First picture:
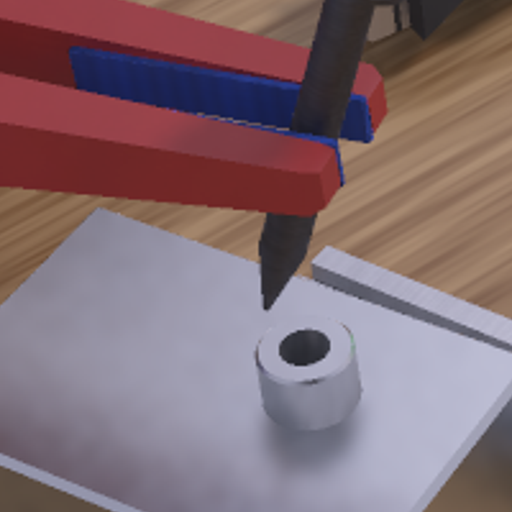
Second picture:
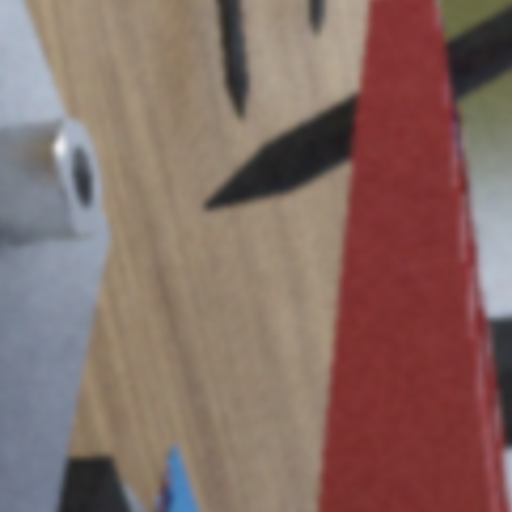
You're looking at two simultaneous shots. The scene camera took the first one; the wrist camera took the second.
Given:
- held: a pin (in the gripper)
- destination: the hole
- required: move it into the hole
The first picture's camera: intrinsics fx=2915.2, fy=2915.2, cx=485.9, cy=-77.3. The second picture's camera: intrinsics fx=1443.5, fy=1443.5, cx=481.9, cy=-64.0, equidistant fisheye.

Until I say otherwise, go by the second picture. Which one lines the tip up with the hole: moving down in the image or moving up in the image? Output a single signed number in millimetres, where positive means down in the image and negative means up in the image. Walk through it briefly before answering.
Tip at (205, 208), hole at (82, 177)
Gap along the axis ≈ 10.9 mm
Pushed straight in, it lands at (99, 221)
Its miss has a component of 45.6 px down in the image
Scale that way ≈ 10.24 px/mm
Offset = 45.6 / 10.24 = 4.5 mm
Final answer: -4.5
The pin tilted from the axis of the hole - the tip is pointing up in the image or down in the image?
Down
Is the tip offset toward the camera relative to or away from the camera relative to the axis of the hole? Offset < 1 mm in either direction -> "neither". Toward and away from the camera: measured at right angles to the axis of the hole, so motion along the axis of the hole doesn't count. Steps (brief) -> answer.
The second picture: tip at (205, 208), hole at (82, 177)
The first picture: tip at (266, 308), hole at (304, 347)
Let g be the gap along the axis, d the offset away from the second picture's camera, and s the offset downward in the second picture
s ≈ 4.5 mm
In the second picture it looks 11.4 mm out along the axis: 0.95 g + 0.31 d - 0.01 s = 11.4
In the first picture it looks 5.1 mm out along the axis: 0.73 g - 0.67 d - 0.14 s = 5.1
Solving: g = 10.9 mm, d = 3.4 mm
Final answer: Away
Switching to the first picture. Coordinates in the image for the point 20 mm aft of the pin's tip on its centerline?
(306, 163)
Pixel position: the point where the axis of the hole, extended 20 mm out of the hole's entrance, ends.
(284, 218)
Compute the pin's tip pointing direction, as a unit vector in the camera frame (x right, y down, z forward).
[-0.25, 0.86, 0.44]
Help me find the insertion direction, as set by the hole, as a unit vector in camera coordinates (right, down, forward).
[0.08, 0.81, 0.58]
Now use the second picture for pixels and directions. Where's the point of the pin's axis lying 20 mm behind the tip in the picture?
(383, 109)
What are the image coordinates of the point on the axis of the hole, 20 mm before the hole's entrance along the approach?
(283, 150)
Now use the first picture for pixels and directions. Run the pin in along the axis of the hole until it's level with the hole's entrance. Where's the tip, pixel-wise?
(277, 377)
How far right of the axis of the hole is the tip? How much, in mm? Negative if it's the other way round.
-3.7
